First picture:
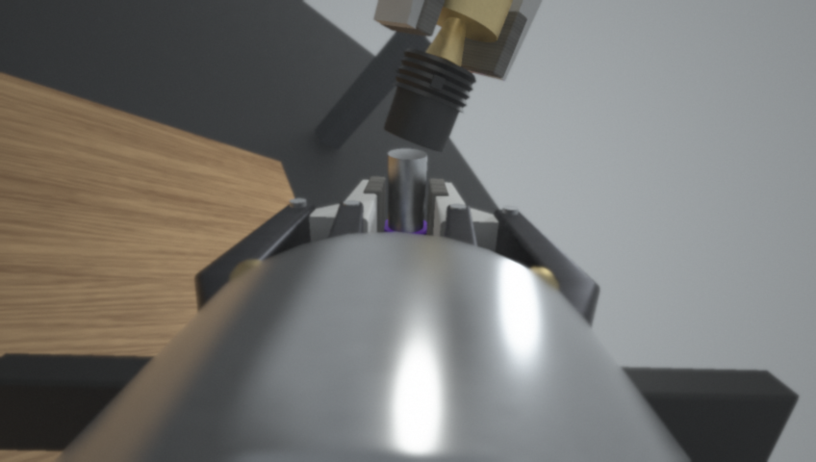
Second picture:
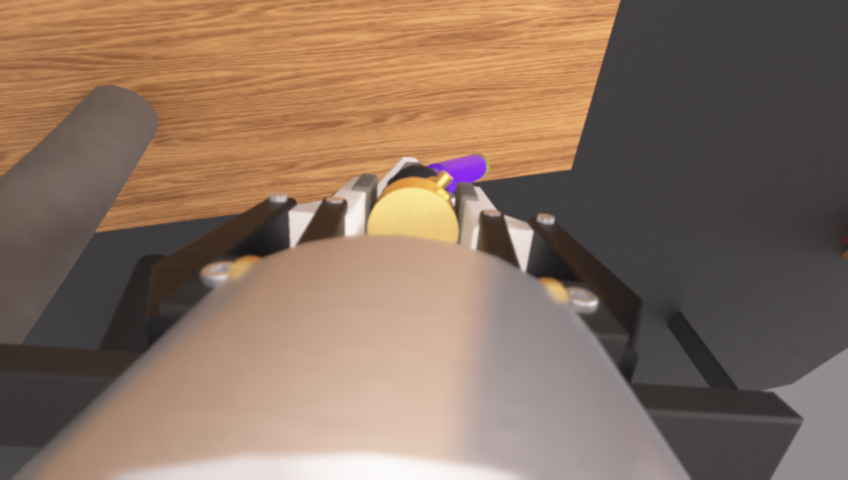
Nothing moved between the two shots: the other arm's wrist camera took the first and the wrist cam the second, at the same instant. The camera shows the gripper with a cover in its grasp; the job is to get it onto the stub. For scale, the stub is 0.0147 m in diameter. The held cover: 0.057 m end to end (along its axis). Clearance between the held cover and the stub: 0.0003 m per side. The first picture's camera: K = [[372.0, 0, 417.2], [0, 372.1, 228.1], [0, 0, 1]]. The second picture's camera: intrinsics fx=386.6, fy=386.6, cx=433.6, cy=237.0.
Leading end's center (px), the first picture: [413, 140]
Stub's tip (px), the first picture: [407, 153]
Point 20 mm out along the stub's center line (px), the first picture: [409, 97]
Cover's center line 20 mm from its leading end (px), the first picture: [433, 86]
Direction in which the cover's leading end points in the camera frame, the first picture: [-0.35, 0.89, 0.29]
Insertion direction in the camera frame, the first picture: [-0.04, 0.89, 0.45]
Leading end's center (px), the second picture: [417, 190]
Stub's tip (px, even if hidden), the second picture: [415, 188]
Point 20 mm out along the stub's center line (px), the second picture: [398, 195]
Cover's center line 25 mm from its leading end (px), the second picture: [415, 205]
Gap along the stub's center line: 5 mm
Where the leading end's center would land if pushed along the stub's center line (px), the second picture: [421, 188]
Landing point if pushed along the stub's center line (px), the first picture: [413, 152]
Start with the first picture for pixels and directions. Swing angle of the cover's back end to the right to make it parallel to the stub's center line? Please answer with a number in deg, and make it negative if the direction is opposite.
-19
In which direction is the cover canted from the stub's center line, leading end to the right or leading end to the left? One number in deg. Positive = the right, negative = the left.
-19
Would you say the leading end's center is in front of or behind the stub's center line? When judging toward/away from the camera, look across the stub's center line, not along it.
Behind
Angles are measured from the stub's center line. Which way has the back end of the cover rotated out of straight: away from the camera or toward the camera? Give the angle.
Away from the camera, 8°
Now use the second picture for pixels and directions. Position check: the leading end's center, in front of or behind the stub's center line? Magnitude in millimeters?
3 mm in front
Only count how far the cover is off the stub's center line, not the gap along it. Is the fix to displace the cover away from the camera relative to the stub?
Yes
